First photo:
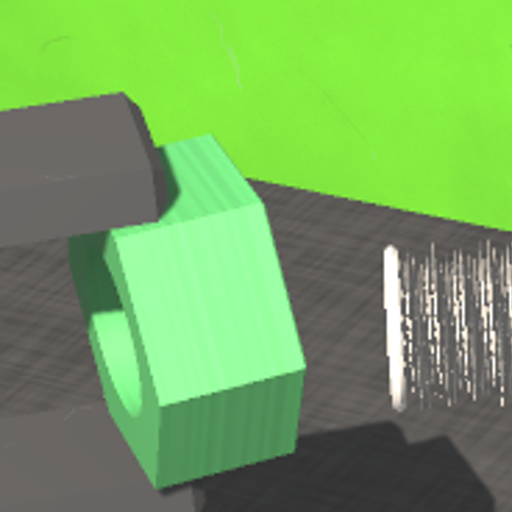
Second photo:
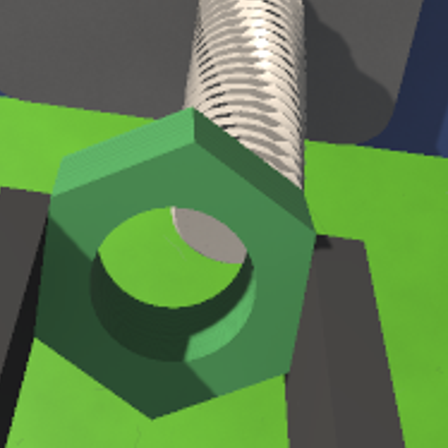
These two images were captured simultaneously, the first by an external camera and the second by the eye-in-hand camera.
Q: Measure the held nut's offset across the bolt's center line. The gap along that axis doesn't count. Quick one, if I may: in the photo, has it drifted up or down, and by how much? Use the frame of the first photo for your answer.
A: Up, 5 mm
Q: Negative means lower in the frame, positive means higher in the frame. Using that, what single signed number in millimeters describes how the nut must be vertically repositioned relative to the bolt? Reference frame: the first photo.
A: -5 mm
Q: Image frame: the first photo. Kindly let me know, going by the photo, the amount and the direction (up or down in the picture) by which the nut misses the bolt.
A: Up, 5 mm
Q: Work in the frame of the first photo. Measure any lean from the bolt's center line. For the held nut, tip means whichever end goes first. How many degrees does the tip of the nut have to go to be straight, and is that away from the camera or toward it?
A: 16°, toward the camera
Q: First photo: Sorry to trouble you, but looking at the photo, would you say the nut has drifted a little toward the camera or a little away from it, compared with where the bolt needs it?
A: toward
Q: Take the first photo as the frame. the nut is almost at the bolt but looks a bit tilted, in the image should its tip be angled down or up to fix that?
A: its tip should be angled down.
